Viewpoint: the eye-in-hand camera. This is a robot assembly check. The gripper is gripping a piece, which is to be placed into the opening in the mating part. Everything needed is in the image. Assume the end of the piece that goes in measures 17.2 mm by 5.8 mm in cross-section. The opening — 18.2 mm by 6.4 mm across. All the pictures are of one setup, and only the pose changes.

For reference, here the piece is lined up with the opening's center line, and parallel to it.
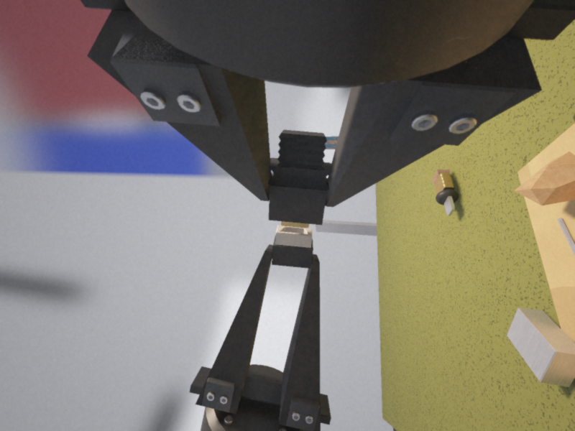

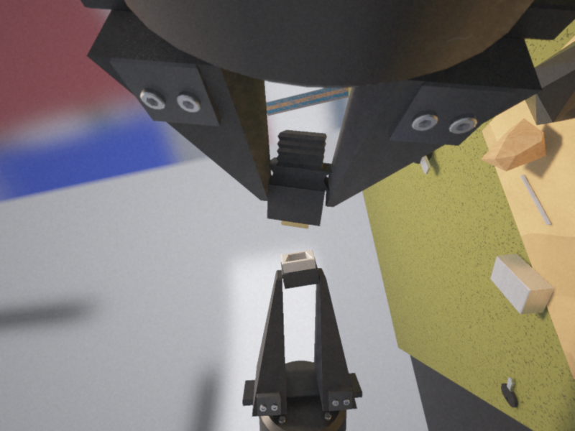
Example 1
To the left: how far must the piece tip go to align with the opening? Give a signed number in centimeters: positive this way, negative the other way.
+0.12

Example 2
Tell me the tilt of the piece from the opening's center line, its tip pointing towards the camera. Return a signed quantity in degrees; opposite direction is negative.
+8

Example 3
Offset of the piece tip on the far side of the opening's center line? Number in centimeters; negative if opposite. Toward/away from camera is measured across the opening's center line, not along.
-0.20

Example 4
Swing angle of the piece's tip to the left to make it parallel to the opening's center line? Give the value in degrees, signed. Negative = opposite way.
-11
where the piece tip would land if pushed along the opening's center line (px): (299, 258)

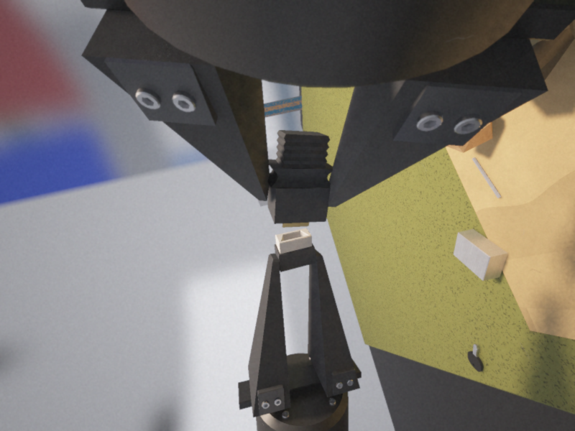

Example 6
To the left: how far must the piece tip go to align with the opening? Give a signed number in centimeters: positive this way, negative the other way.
+0.13

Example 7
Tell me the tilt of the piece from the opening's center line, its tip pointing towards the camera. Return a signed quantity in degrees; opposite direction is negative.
+6

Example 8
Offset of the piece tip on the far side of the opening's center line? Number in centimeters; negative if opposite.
-0.55

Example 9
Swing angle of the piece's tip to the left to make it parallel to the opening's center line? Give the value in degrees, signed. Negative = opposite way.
-8
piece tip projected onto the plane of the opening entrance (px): (295, 240)

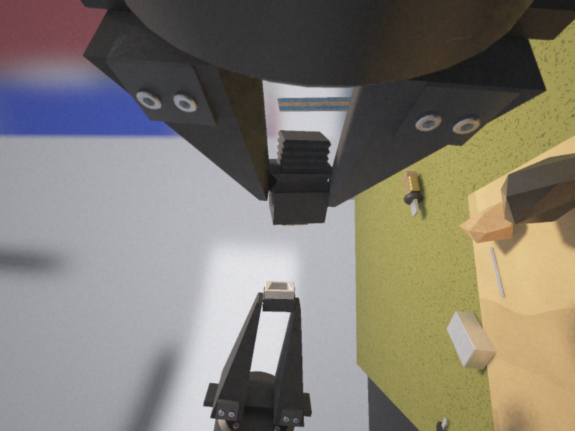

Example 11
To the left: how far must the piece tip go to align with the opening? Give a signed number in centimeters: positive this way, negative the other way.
+0.59

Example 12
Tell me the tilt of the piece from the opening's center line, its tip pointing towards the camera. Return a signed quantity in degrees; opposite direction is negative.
0

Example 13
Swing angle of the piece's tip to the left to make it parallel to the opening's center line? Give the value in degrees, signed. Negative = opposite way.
0
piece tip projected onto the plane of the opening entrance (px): (287, 286)

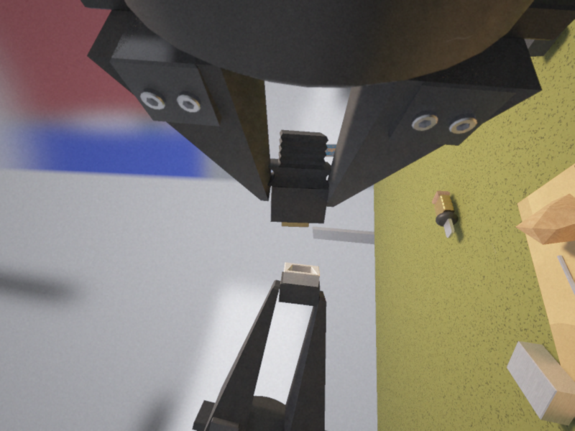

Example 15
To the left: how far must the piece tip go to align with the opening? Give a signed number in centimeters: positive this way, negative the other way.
-0.82

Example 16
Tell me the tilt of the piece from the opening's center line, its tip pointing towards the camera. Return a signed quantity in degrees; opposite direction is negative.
-1

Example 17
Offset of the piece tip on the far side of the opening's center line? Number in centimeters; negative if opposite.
+0.77

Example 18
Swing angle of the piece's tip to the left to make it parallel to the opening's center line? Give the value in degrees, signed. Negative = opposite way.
+1
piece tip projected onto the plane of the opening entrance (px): (290, 260)

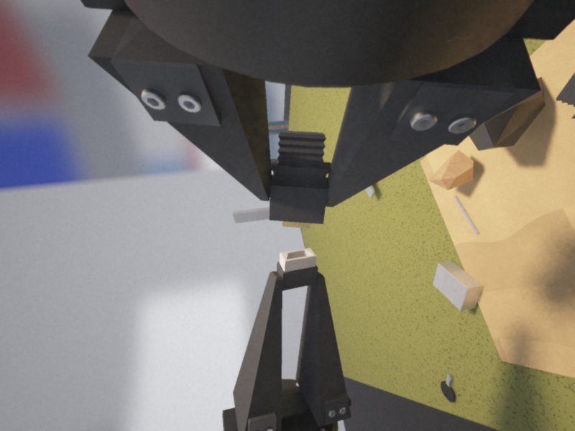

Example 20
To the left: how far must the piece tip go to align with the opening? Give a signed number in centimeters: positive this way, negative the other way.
-0.29

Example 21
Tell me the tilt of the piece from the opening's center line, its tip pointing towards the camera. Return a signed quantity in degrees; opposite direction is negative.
+4

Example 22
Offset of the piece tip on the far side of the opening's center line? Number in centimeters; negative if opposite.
-0.27

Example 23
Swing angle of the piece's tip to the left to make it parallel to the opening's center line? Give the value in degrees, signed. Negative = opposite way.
+1
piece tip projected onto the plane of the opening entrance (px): (293, 256)

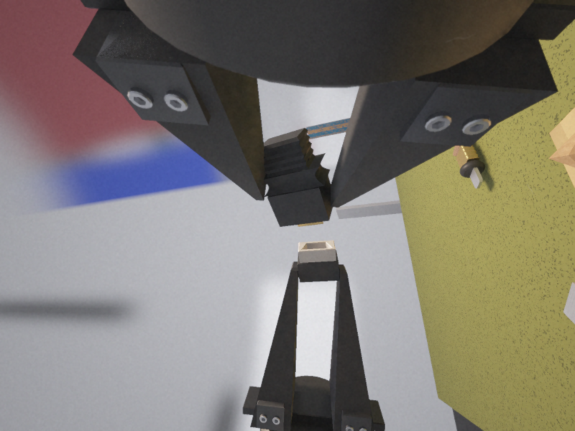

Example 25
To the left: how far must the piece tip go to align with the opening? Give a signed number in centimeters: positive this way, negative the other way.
-0.17

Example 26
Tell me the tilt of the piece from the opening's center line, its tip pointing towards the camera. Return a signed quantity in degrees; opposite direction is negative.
-3

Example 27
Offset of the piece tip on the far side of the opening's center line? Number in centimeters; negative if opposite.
+0.74

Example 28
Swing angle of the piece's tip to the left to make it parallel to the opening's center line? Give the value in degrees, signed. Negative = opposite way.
+12
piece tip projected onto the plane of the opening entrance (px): (313, 239)

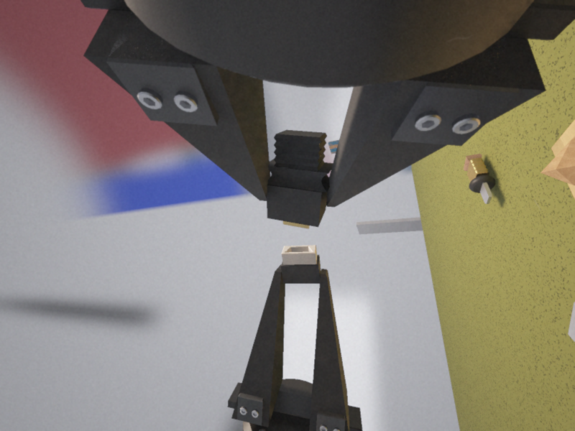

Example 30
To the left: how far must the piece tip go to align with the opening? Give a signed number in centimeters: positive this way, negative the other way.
+0.09

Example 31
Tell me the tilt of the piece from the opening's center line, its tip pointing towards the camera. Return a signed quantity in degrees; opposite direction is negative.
-4

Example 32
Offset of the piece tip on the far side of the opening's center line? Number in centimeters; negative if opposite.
-0.36

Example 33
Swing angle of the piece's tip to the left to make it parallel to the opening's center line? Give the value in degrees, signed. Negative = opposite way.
-9
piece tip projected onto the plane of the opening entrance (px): (300, 251)
